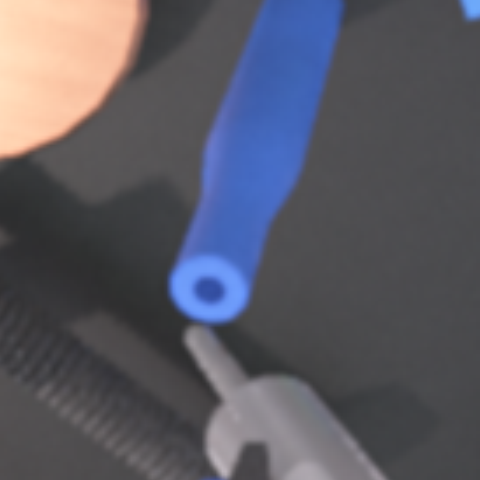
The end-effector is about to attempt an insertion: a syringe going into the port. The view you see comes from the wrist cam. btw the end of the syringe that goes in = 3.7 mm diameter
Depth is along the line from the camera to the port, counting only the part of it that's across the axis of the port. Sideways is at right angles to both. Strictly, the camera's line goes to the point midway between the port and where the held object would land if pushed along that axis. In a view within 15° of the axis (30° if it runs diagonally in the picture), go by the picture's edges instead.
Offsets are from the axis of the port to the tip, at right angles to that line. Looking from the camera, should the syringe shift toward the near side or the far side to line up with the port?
Far side

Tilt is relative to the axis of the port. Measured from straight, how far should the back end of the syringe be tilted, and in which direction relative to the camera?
13°, away from the camera

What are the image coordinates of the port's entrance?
(209, 290)

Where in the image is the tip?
(197, 335)

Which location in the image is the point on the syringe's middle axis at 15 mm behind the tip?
(242, 397)

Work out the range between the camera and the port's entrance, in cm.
17.9 cm

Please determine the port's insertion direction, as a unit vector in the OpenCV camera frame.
[0.00, -0.54, 0.84]

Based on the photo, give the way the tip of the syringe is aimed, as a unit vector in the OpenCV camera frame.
[-0.49, -0.45, 0.74]

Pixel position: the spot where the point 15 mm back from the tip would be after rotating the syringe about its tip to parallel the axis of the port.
(173, 410)

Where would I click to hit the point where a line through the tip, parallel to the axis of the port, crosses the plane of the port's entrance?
(214, 284)
